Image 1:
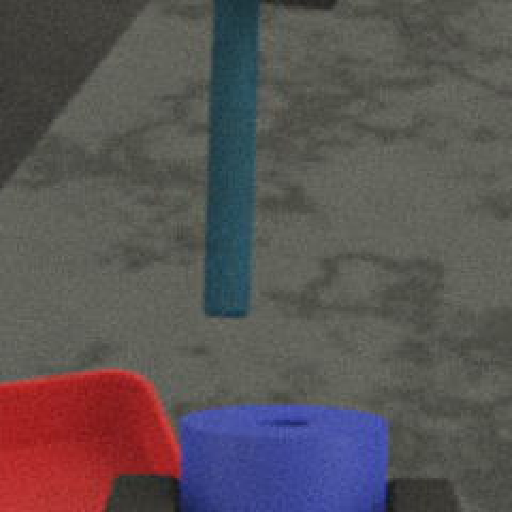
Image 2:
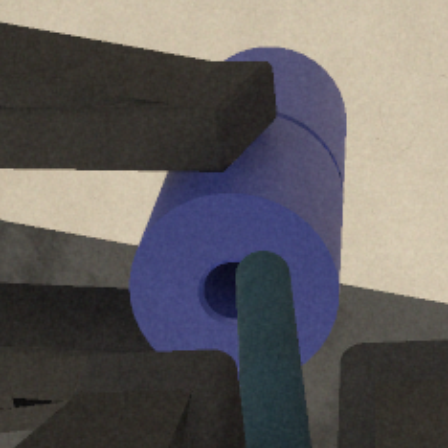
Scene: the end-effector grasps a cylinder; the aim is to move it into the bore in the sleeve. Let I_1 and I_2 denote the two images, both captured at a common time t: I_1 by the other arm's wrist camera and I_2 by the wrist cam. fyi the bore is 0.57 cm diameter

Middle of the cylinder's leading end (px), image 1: [225, 317]
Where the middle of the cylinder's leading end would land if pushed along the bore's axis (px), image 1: [225, 413]
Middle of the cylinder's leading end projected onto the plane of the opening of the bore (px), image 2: [269, 232]
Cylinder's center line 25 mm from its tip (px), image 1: [234, 57]

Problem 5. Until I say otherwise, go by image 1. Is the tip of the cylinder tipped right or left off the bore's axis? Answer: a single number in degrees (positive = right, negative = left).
-1
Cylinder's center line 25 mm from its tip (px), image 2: [274, 424]
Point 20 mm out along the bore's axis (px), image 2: [212, 395]
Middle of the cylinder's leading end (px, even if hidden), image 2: [262, 273]

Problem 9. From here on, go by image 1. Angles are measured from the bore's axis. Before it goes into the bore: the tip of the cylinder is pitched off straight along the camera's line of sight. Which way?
Toward the lens

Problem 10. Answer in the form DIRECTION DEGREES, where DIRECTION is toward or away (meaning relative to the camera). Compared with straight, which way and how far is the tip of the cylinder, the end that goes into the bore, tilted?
toward 6
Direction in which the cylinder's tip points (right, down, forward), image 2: [-0.03, -0.45, 0.89]
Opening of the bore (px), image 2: [233, 292]
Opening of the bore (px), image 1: [283, 420]
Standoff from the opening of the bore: 0.9 cm

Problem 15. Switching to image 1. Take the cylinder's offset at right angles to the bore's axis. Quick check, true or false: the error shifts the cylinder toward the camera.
False

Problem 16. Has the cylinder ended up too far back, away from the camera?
Yes
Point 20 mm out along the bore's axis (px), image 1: [285, 205]
